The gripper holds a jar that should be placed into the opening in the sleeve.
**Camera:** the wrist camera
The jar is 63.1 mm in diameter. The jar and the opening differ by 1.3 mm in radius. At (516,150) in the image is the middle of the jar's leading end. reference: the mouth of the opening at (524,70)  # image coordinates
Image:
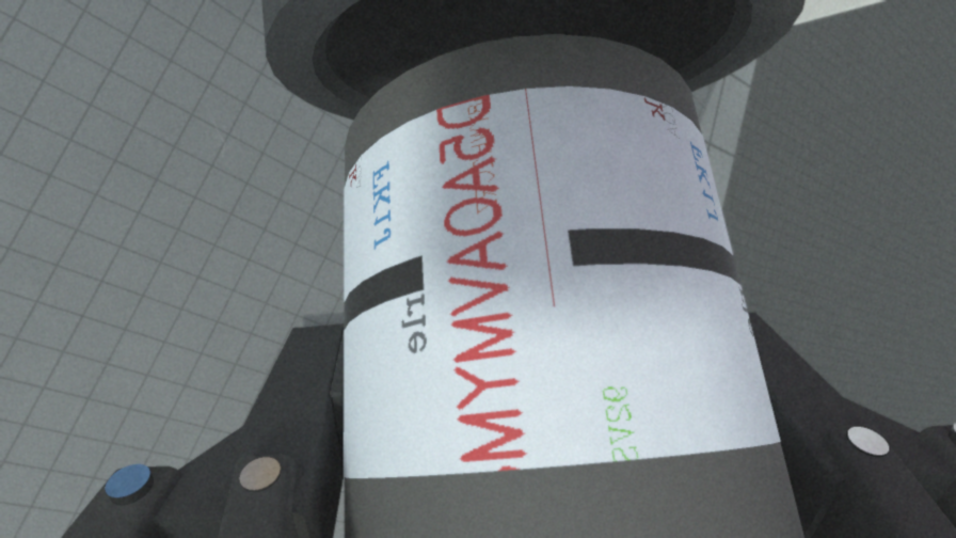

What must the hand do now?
Tilt the jar's rear end 3° left and 19° away from the camera, pivoting on its leading end. Move the jar 2 mm right and 9 mm towards the camera. Then slide it straight in.
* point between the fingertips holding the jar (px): (528,360)
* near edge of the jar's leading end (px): (502,38)
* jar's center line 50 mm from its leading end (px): (549,426)
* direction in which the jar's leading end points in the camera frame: [-0.08, -0.94, 0.32]
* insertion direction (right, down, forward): [-0.07, -1.00, -0.01]
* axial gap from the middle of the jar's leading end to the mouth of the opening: 12 mm
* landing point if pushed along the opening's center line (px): (512,88)
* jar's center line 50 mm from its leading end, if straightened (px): (534,414)
